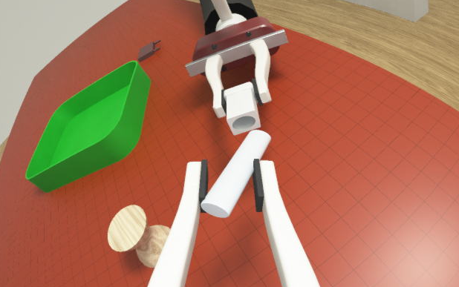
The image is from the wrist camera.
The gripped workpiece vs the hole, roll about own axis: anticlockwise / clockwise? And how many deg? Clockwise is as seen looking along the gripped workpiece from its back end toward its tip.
21° clockwise
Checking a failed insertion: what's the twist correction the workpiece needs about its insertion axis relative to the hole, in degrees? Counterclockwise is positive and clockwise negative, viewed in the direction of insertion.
21°
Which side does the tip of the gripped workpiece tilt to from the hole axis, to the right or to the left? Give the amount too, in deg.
23° right
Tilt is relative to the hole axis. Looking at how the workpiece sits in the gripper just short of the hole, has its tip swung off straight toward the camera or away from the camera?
Its tip has swung 7° away from the camera.
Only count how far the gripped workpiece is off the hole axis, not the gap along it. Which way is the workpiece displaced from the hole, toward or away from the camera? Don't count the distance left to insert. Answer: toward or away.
toward
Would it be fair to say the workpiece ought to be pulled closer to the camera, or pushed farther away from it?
pushed
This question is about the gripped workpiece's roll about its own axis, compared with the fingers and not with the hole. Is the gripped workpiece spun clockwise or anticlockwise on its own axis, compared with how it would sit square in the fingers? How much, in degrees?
1° clockwise
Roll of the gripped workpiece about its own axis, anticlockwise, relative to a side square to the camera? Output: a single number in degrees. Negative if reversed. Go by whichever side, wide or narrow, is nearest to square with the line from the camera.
22
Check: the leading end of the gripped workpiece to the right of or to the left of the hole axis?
Right
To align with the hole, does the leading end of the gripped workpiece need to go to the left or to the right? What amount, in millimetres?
7 mm left
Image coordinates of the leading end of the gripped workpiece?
(260,136)
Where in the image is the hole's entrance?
(243,123)
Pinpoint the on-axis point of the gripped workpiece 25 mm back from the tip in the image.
(242,165)
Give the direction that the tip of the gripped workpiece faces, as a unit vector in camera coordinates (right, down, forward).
[0.41, -0.56, 0.72]
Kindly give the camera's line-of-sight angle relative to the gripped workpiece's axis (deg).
36
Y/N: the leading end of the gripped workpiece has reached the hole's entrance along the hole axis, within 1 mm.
No
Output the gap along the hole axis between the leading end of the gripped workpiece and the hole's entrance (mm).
16
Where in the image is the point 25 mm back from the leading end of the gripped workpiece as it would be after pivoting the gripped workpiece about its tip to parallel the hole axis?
(265,170)
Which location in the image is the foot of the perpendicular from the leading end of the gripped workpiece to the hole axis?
(245,141)
